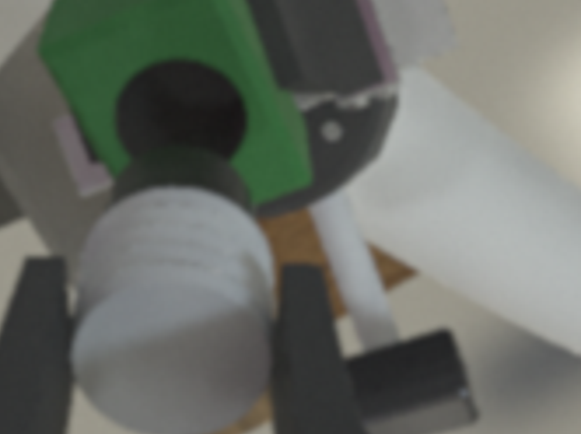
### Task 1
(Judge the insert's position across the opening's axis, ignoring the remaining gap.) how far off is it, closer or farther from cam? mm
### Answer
farther, 2 mm

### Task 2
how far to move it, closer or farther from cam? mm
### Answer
closer, 2 mm

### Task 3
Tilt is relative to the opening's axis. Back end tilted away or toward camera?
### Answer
toward

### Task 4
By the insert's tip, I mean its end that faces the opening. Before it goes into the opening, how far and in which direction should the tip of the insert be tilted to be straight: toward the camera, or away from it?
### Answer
3° toward the camera

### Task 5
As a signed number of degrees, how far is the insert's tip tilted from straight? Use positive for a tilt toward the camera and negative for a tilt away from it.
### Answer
-3°
